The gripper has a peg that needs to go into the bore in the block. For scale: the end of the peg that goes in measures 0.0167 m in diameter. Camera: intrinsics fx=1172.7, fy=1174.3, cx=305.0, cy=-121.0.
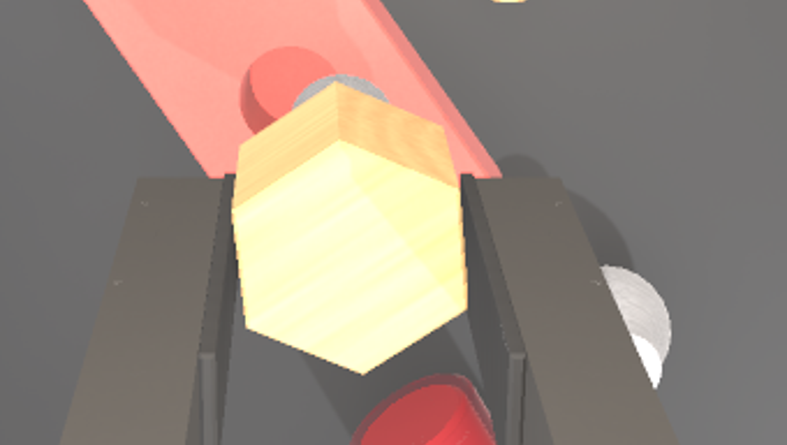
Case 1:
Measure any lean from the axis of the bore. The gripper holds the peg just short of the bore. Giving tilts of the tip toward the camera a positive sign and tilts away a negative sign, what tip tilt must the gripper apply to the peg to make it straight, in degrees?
-7°
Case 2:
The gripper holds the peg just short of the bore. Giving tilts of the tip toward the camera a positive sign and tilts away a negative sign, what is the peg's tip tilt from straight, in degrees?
+7°
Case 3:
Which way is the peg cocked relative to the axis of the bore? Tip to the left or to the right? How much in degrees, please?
left, 7°
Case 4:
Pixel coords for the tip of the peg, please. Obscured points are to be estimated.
x=341, y=118
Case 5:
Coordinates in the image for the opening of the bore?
x=291, y=98
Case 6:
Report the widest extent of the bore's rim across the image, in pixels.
106 px
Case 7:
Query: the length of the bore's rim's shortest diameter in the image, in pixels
103 px
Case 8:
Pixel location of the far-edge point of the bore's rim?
x=278, y=148
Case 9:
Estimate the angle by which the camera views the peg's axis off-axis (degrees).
25°
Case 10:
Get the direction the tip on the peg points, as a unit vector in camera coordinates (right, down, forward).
[0.00, -0.22, 0.97]
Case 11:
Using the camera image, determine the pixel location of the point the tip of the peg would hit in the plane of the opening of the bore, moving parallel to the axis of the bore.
x=342, y=112
